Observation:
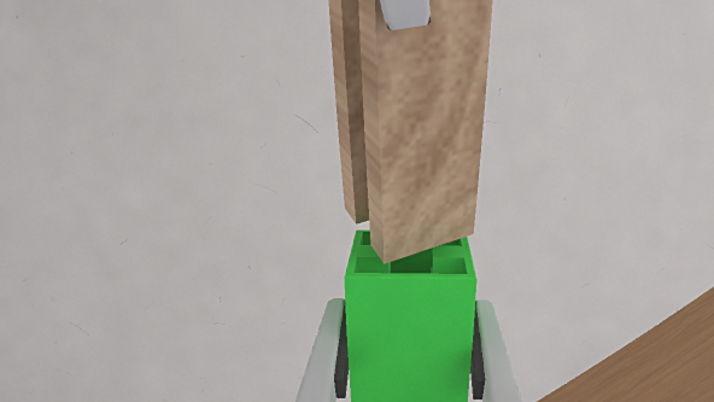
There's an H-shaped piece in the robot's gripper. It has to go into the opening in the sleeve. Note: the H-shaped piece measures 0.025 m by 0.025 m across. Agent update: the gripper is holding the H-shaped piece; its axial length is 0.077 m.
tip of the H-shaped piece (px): [407, 222]
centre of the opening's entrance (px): [410, 251]
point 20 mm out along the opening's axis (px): [411, 175]
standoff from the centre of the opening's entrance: 5.5 mm
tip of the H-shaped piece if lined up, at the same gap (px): [411, 230]

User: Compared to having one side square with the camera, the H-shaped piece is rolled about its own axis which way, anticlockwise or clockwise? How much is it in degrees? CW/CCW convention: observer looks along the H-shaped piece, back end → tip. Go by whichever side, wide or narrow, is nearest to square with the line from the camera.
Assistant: 27° anticlockwise

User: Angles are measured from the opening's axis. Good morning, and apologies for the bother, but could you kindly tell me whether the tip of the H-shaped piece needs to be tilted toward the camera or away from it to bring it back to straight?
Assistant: Toward

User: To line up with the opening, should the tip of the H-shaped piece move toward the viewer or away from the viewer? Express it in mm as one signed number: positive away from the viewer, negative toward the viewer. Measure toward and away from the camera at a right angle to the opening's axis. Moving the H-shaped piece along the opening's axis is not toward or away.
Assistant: -6.4

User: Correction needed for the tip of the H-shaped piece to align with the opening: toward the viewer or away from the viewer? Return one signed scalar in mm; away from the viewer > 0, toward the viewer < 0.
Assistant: -6.4

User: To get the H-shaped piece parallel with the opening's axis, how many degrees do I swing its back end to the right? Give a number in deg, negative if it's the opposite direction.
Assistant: 0

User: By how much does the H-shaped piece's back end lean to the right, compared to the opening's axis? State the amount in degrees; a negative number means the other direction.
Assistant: 0

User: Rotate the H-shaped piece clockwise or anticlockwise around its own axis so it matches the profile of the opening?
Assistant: clockwise

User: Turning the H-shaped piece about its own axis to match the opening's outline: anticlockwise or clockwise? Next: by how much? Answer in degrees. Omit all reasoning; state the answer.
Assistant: 27° clockwise
